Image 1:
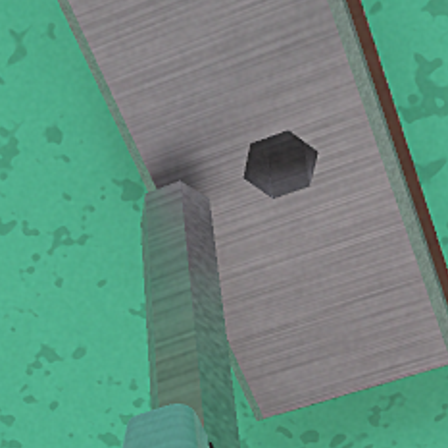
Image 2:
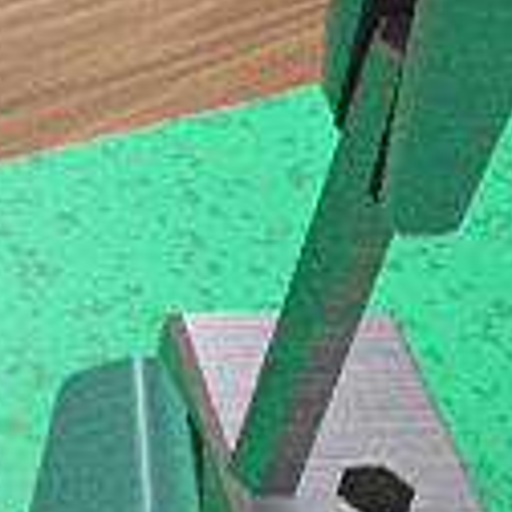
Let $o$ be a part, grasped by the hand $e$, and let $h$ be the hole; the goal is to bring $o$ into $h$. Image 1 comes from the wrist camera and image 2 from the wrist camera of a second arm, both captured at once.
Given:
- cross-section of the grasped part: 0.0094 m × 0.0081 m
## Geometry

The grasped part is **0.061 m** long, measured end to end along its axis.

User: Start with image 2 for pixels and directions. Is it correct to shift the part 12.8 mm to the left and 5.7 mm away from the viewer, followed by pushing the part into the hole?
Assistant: Not yet. That move goes the wrong way. Swing the part's rear end 4° to the left and 5° away from the viewer, pivoting on its leading end. Move the part 12.8 mm to the right and 5.7 mm away from the viewer. Then push it straight in.
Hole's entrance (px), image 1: (280, 165)
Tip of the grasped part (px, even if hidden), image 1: (174, 208)
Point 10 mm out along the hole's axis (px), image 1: (285, 207)
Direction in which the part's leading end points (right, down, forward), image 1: [-0.02, -0.69, 0.73]
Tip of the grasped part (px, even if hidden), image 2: (263, 473)
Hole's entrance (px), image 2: (376, 491)
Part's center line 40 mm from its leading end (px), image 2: (358, 212)
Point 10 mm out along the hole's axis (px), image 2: (395, 427)
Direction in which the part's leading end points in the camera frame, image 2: [-0.16, 0.69, 0.70]
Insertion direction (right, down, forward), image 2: [-0.12, 0.76, 0.64]
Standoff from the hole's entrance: 2.9 mm
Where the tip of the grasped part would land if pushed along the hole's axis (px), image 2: (259, 491)
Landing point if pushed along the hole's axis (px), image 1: (174, 196)
